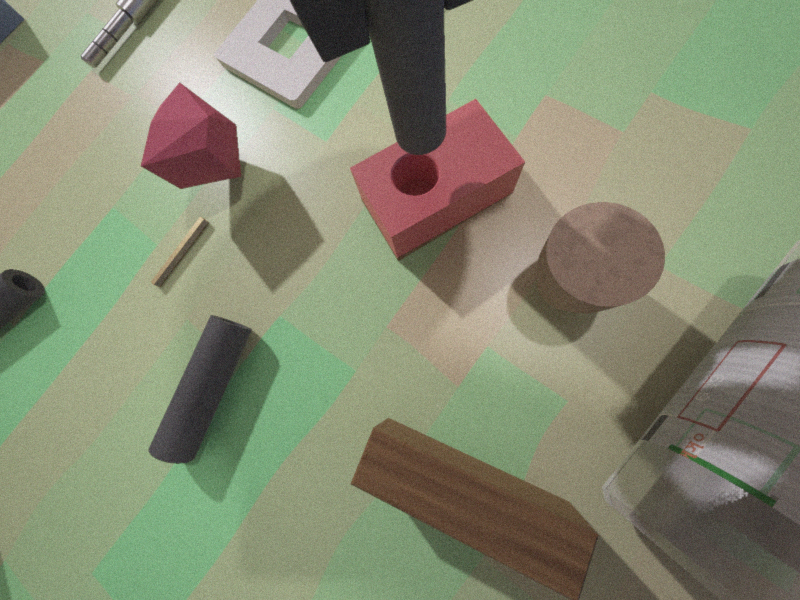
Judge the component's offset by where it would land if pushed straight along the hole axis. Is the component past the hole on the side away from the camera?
Yes
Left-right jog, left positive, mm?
2 mm
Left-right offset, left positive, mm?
-2 mm
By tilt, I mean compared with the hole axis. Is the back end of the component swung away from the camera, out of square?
No
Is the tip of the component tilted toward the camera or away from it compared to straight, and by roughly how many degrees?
Away from the camera, 4.3°
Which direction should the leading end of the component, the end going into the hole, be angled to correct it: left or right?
left
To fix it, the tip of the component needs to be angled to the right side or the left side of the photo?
It needs to be angled to the left side.
